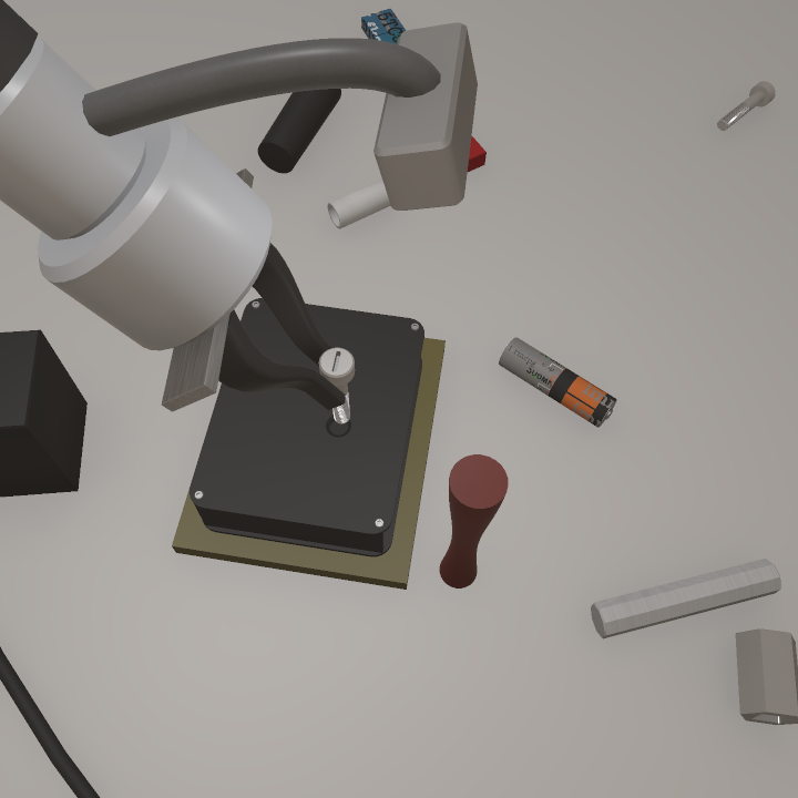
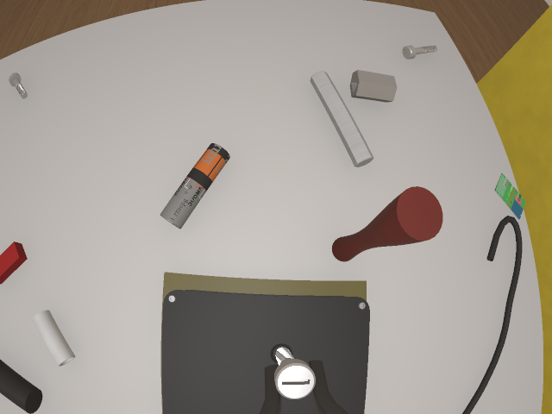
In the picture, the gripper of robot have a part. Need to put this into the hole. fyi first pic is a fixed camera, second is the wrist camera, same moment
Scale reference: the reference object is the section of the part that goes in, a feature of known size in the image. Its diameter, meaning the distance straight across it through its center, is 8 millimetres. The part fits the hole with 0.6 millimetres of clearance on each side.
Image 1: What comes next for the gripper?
Shift the part 2 mm left. Then guide it straight in.
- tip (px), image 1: (342, 417)
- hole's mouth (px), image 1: (338, 425)
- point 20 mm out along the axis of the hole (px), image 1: (336, 405)
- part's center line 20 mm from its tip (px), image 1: (340, 396)
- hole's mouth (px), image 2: (281, 354)
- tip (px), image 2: (282, 354)
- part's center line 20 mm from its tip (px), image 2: (286, 363)
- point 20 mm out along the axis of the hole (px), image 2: (285, 362)
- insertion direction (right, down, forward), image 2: [-0.10, 0.26, 0.96]
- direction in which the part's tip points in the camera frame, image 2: [-0.10, 0.26, 0.96]
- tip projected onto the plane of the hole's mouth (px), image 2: (281, 350)
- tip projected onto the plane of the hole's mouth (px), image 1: (342, 425)
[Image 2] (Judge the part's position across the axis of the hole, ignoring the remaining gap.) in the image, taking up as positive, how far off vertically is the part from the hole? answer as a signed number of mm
+2 mm
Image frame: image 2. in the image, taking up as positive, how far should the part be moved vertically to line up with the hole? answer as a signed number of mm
-2 mm
